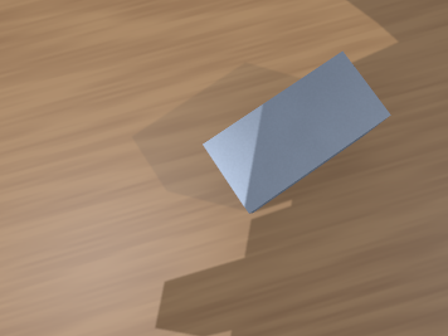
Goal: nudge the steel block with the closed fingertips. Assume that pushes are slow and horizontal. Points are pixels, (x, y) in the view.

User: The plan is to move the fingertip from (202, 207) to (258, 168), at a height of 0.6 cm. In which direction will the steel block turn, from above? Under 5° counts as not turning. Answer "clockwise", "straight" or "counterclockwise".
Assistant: straight
